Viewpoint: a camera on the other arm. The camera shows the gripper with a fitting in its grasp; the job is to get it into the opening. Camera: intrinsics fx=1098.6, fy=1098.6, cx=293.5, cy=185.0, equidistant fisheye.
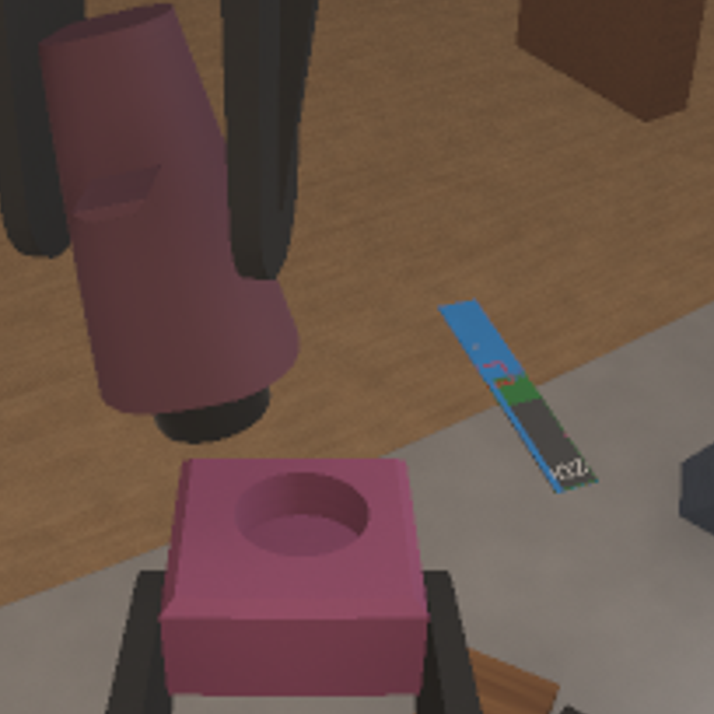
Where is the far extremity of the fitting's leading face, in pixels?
(216, 384)
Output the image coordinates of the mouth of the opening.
(301, 512)
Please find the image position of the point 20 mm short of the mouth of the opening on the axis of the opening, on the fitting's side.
(302, 384)
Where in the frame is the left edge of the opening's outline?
(233, 514)
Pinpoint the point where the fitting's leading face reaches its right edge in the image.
(269, 400)
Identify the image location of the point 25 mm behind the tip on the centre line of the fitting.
(164, 240)
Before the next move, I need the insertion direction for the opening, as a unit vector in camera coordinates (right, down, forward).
[0.00, 0.93, 0.38]
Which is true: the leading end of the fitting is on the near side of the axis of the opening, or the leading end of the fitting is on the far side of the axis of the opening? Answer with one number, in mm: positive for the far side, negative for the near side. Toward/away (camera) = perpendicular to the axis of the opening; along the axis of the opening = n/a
+8
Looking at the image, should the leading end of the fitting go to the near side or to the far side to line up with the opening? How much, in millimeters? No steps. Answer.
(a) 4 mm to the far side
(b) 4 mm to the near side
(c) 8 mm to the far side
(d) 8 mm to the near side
d
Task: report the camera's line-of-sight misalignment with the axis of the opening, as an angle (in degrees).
51
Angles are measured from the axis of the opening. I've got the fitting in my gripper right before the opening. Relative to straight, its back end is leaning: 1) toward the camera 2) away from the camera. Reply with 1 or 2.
2
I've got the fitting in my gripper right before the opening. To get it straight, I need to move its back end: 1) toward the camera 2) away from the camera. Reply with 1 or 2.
1
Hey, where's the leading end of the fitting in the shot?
(214, 411)
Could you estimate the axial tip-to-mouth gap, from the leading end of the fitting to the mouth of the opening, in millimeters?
11
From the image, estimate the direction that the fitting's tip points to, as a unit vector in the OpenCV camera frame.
[0.21, 0.92, 0.33]
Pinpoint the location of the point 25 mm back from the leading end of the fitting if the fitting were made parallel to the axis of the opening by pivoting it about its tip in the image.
(207, 240)
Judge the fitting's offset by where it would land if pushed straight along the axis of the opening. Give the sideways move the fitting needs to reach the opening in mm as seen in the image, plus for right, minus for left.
+11 mm
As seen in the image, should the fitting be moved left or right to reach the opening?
Right
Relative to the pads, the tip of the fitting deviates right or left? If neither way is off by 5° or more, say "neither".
right
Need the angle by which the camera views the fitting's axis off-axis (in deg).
60
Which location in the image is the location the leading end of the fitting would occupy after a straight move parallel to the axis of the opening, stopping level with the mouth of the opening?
(217, 475)
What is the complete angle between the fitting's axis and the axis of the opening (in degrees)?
13
